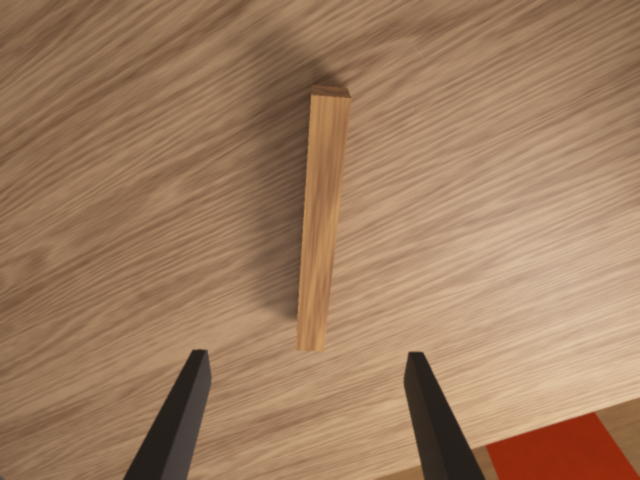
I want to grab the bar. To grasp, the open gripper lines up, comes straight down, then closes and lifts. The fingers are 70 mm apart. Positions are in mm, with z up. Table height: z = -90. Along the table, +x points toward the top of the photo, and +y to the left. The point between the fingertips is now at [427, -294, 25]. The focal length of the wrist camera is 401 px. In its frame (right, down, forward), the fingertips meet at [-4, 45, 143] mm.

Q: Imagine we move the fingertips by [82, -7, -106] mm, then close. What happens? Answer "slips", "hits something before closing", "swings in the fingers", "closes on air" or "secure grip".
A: secure grip

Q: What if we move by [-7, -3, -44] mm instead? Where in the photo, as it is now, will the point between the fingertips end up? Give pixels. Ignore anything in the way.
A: [315, 301]

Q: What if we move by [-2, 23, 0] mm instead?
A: [244, 368]

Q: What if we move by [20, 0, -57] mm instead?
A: [309, 237]

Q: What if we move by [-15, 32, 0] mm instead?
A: [224, 393]
